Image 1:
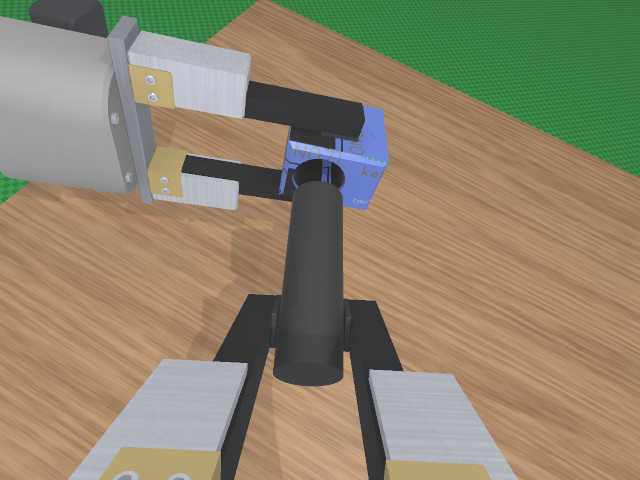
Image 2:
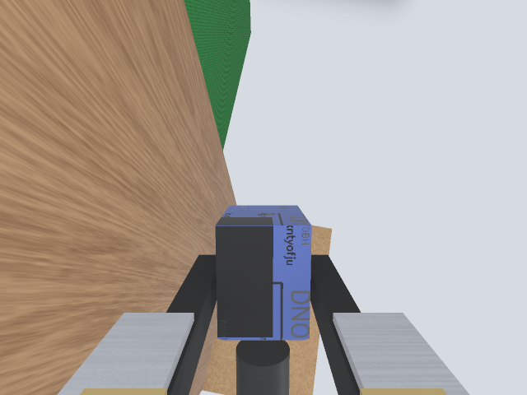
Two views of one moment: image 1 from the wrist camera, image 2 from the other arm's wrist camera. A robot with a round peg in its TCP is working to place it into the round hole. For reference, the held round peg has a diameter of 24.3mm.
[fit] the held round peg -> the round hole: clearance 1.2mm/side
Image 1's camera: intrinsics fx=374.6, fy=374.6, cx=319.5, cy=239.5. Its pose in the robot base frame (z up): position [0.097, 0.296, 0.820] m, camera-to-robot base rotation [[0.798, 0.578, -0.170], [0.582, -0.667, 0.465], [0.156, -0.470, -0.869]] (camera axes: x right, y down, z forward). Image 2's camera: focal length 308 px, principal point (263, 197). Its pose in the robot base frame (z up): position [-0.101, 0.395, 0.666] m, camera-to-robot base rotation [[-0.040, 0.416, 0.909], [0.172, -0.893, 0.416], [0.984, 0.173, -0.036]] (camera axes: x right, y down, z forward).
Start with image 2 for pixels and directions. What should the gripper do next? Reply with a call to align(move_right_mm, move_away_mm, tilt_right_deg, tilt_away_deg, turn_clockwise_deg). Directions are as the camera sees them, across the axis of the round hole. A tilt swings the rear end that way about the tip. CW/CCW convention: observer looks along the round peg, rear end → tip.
align(0.0, 0.0, 0, 0, 0)
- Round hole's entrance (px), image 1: (318, 179)
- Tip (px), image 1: (317, 199)
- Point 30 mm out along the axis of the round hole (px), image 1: (316, 224)
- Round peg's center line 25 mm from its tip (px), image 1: (315, 240)
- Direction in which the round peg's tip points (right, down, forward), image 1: [0.04, -0.78, 0.62]
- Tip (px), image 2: (262, 348)
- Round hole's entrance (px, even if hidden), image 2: (262, 319)
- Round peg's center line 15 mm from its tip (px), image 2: (262, 378)
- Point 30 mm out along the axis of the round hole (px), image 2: (262, 380)
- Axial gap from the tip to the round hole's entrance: 14 mm
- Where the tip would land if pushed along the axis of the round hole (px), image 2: (262, 319)
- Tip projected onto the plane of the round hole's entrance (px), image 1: (318, 179)
